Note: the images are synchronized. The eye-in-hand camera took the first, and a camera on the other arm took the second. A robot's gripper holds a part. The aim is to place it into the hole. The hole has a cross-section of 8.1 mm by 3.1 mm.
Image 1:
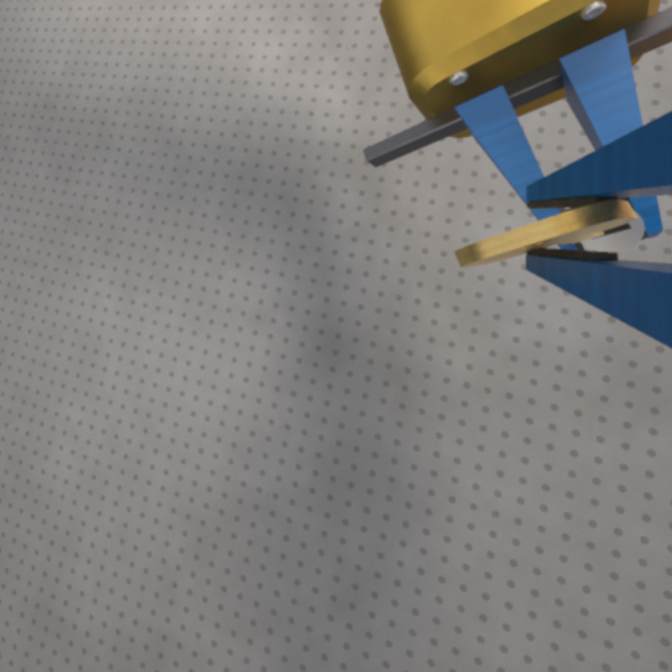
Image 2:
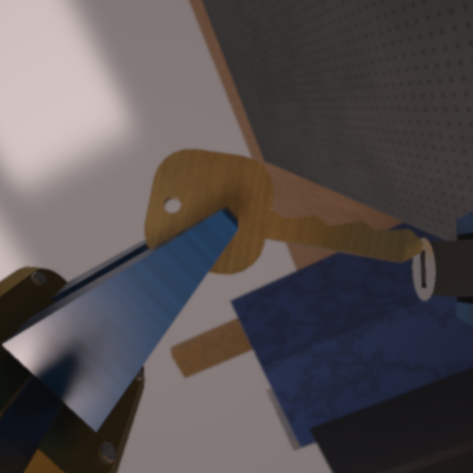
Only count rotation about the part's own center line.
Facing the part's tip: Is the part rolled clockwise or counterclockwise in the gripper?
Clockwise
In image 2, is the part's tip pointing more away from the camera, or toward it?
Away
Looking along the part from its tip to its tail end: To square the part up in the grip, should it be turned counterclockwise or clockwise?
Counterclockwise
